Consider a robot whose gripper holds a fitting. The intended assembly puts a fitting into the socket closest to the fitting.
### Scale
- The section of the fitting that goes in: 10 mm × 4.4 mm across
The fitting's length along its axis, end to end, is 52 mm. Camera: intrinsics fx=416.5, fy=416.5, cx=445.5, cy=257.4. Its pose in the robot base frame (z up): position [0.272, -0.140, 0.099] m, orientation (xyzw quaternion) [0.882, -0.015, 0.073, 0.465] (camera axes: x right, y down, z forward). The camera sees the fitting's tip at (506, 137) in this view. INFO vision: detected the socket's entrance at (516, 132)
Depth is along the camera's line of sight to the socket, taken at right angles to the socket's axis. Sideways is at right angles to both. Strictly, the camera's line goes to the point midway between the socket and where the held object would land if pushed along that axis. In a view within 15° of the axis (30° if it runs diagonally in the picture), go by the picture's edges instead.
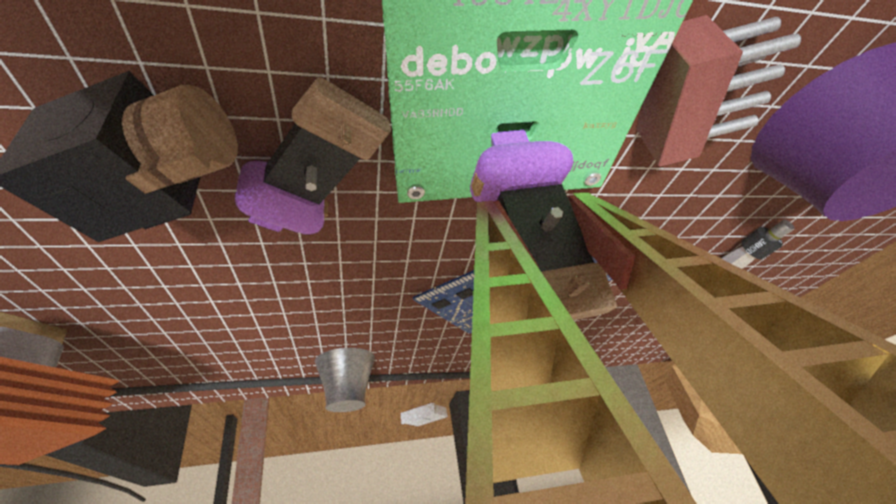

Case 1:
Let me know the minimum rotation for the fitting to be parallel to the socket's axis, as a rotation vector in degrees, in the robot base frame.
[-10, -6, 0]
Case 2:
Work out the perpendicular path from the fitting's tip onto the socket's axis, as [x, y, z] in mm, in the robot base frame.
[3.3, 0.3, 0.0]
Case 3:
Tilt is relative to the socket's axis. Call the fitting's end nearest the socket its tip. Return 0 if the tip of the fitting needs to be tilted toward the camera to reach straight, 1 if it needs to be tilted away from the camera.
1
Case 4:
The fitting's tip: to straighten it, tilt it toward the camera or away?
Away, by 11°.
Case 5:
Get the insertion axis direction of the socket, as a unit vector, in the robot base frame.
[0.00, 0.00, -1.00]
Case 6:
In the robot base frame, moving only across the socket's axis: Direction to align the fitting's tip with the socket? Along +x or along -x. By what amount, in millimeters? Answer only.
3.3 mm +x
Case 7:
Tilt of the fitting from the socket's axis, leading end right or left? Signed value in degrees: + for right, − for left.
-1
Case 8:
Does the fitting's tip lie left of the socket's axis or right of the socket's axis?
Left
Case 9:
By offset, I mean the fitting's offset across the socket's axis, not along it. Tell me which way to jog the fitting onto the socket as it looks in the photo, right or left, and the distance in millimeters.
Right, 3.1 millimeters
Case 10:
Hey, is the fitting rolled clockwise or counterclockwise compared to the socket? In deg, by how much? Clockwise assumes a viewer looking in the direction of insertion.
4° clockwise
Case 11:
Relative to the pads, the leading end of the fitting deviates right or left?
Left
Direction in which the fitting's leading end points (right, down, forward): [-0.23, -0.89, 0.40]
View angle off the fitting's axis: 54°
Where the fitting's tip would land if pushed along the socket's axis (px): (505, 133)
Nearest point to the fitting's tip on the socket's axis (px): (518, 135)
